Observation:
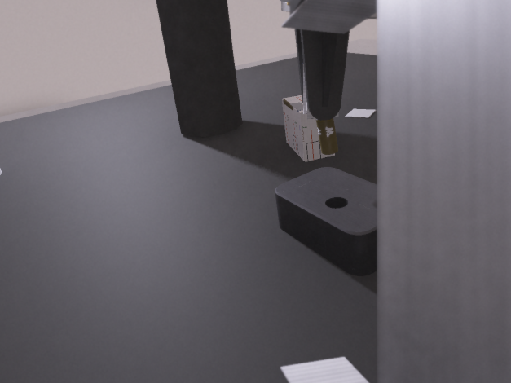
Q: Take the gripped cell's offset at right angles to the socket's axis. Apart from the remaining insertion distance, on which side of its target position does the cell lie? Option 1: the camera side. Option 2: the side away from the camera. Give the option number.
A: 2
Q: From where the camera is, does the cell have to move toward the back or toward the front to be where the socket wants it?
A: front
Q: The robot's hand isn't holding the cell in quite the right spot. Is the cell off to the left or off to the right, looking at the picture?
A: It's off to the left.
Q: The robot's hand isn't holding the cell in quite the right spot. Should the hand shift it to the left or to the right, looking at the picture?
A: It should shift it to the right.
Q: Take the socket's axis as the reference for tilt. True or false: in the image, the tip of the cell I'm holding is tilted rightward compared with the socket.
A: True
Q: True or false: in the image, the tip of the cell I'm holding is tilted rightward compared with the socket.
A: True
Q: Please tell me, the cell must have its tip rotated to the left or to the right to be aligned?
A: To the left.
